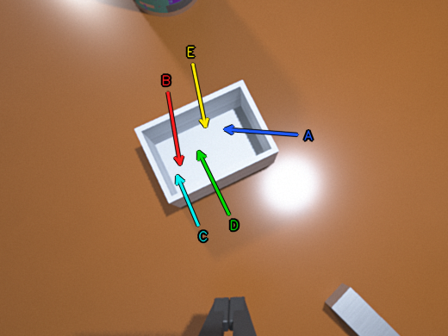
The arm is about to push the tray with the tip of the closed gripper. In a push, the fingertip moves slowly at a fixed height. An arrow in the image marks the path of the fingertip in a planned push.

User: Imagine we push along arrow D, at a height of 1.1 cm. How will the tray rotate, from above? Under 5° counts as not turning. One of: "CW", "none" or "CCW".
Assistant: CW
